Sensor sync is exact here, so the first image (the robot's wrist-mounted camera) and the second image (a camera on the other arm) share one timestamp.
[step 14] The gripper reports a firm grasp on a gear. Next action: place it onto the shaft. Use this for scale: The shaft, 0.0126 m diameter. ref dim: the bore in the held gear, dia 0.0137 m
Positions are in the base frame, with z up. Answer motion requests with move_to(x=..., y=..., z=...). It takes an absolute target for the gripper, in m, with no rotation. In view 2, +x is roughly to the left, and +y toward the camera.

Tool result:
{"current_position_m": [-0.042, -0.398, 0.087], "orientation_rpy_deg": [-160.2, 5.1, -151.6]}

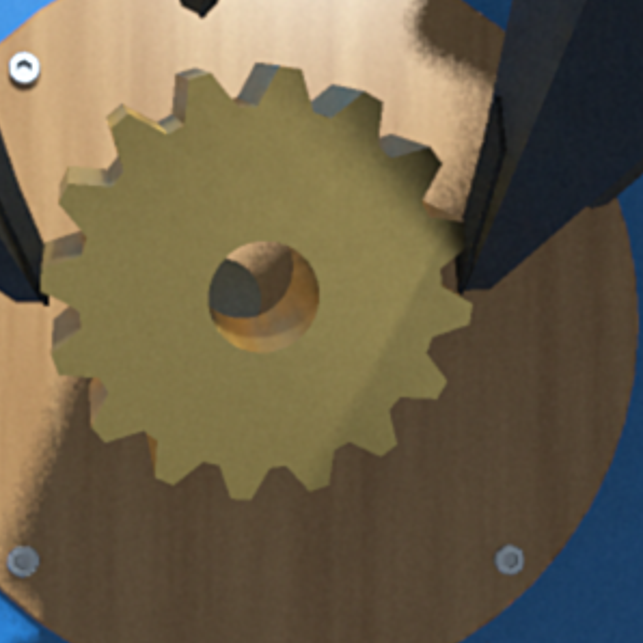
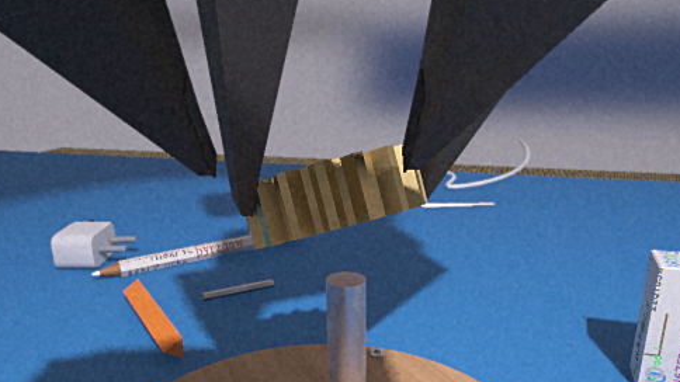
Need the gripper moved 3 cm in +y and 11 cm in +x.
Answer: move_to(x=0.068, y=-0.368, z=0.087)

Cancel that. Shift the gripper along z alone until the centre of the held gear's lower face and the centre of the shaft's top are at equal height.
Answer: move_to(x=-0.042, y=-0.398, z=0.069)
